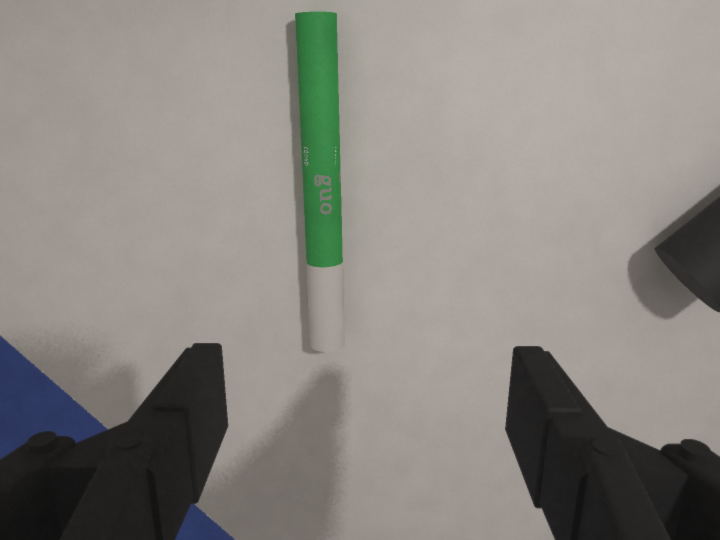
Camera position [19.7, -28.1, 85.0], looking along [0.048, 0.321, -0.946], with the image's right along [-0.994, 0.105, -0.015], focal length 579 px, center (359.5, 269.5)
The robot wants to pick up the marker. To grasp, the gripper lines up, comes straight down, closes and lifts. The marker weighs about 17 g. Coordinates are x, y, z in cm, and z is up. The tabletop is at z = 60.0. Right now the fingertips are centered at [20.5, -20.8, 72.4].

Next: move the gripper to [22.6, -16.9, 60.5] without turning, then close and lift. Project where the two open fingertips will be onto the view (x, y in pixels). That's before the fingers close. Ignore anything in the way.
[255, 332] and [406, 334]

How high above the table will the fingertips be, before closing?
0.5 cm

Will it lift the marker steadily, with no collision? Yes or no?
Yes

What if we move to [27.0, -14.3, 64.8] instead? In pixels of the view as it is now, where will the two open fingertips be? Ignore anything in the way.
[140, 443] and [310, 445]

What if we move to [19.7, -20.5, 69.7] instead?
[274, 344] and [514, 346]
